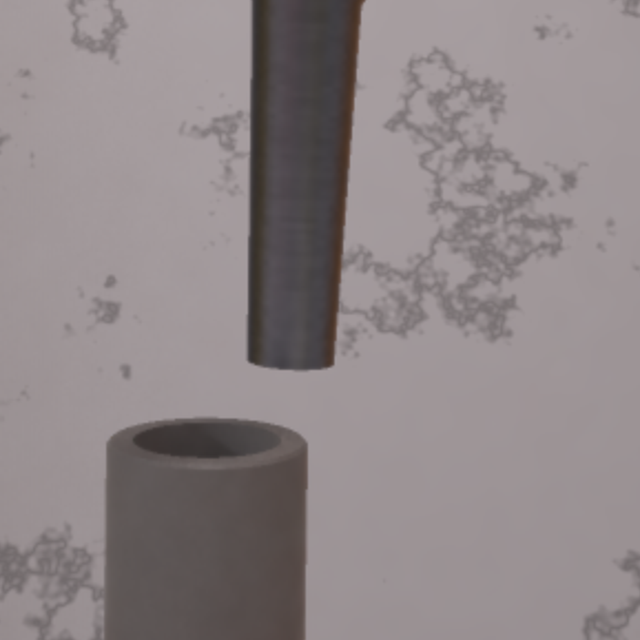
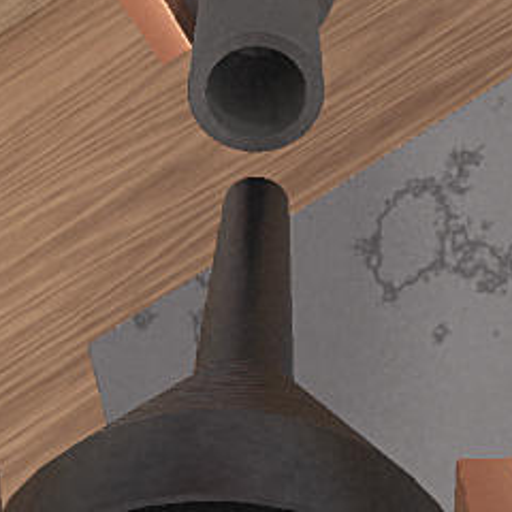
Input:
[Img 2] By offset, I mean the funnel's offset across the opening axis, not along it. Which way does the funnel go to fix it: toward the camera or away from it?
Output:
Toward the camera, 16.6 mm.

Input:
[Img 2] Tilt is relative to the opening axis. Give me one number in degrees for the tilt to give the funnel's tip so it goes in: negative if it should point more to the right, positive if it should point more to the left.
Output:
+1.8°

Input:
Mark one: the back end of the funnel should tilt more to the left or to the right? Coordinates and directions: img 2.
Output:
right
